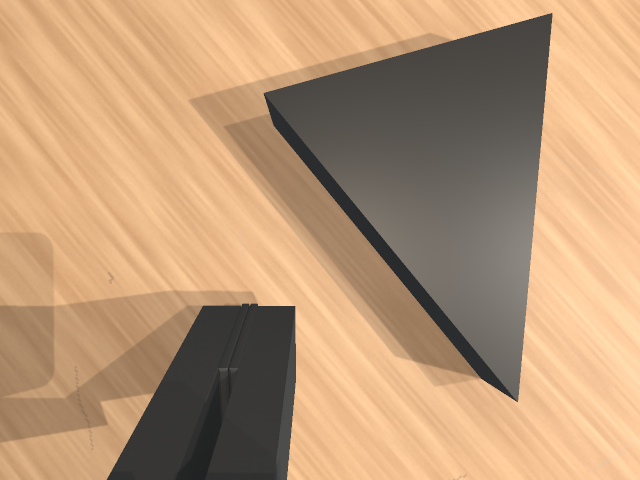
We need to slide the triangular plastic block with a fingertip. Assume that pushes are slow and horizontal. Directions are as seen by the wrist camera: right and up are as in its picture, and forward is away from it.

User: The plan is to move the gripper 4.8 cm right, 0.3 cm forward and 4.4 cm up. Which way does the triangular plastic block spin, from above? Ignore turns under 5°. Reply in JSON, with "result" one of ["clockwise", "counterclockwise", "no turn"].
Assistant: {"result": "no turn"}

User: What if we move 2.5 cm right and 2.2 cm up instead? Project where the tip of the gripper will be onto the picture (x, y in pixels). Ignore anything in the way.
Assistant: (346, 255)
